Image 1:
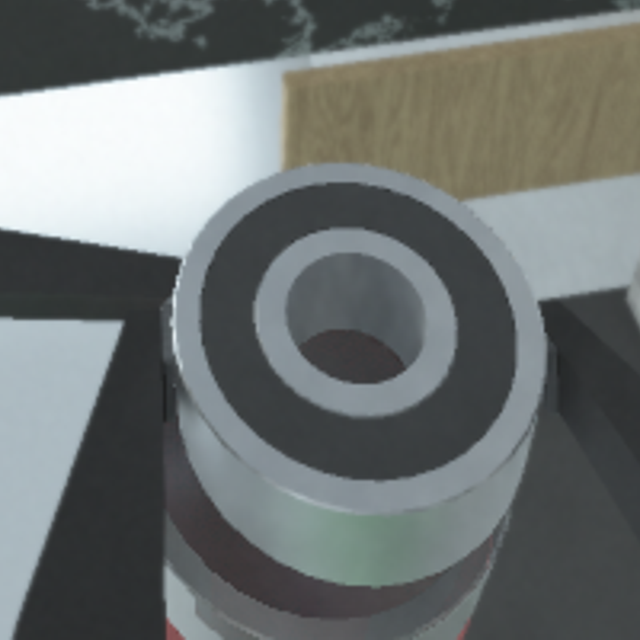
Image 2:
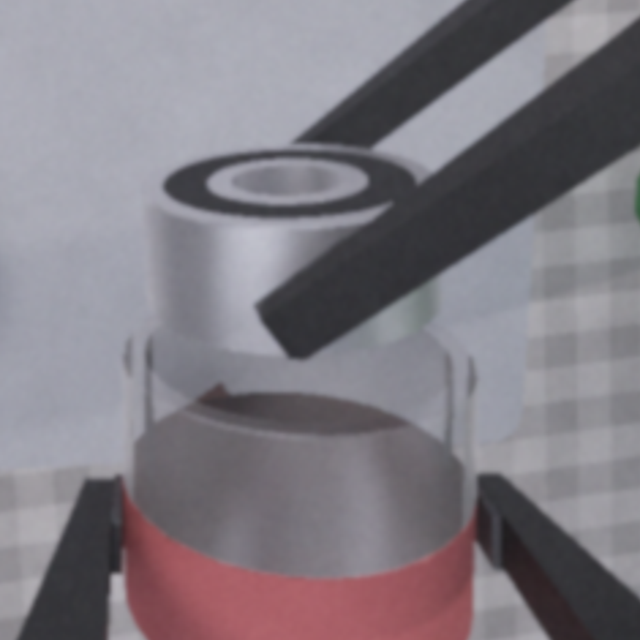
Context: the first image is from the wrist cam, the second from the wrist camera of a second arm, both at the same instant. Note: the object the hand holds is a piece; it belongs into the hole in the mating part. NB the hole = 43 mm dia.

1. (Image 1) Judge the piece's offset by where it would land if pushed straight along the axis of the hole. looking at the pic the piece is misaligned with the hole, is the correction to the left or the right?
to the left
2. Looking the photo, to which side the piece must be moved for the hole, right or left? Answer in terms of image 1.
Left
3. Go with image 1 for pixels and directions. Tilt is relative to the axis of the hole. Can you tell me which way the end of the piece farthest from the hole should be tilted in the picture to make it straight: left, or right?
Right
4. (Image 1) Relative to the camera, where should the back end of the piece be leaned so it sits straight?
Toward the camera
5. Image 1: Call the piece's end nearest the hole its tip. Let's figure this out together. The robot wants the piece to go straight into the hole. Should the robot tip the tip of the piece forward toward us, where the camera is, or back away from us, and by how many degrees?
Back away from us, 2 degrees.
